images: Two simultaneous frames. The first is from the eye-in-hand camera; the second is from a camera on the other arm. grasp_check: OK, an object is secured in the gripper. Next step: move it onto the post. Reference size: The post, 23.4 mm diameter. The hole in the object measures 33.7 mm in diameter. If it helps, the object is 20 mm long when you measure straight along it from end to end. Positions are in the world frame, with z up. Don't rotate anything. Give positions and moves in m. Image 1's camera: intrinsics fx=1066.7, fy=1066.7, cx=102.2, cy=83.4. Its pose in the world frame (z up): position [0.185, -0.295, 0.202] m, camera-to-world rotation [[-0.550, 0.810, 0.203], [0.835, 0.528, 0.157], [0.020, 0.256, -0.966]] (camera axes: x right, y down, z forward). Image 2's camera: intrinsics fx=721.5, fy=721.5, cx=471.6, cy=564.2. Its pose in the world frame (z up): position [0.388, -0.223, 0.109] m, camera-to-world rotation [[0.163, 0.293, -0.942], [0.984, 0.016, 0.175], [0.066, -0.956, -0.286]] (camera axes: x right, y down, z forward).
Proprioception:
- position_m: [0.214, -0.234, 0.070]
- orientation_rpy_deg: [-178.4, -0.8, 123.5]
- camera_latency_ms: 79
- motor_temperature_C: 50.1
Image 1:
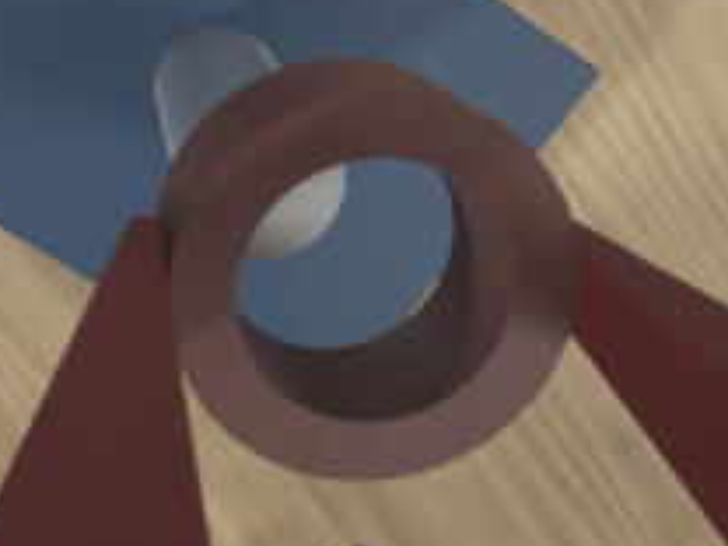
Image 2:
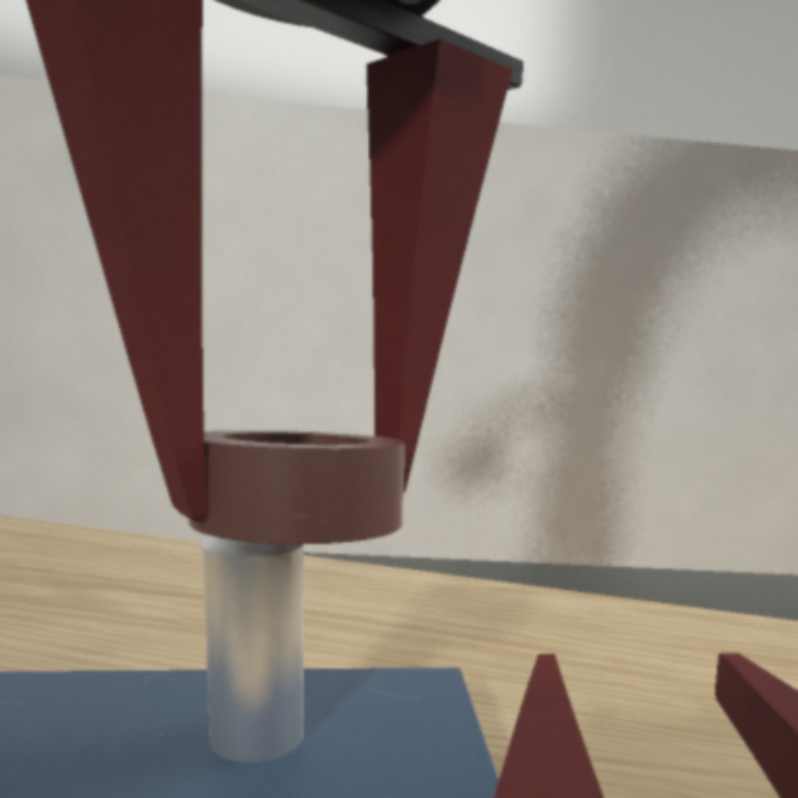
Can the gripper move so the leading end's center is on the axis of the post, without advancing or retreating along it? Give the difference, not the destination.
[0.000, -0.011, 0.000]
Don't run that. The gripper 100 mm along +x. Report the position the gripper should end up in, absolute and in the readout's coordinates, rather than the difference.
[0.314, -0.234, 0.070]
